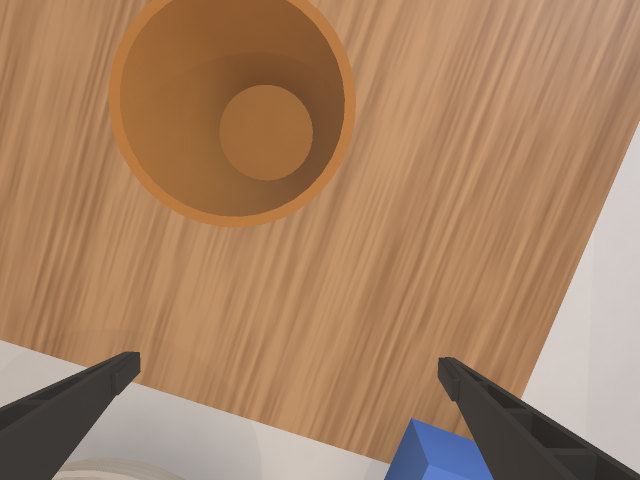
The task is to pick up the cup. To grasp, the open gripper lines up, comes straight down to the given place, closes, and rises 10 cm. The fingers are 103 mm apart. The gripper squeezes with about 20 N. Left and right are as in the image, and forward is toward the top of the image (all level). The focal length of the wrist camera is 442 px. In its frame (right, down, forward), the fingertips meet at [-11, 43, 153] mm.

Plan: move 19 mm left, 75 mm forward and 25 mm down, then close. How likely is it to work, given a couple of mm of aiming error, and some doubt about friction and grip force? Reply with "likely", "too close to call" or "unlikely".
likely

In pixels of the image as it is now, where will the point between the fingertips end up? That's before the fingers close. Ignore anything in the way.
[241, 148]

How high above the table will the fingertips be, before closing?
58 mm
